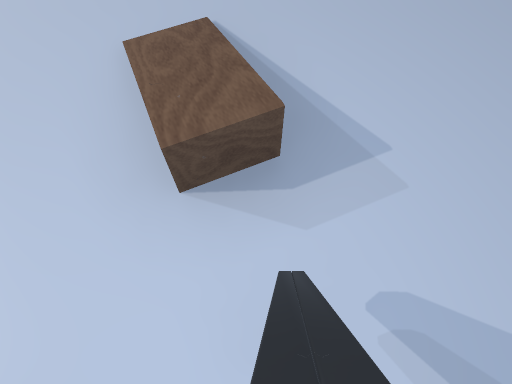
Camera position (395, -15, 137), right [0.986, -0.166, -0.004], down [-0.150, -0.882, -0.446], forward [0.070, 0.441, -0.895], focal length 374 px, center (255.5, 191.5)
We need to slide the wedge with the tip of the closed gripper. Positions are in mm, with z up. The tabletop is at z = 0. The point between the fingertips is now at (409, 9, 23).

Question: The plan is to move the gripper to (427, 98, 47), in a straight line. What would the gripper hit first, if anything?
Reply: Nothing
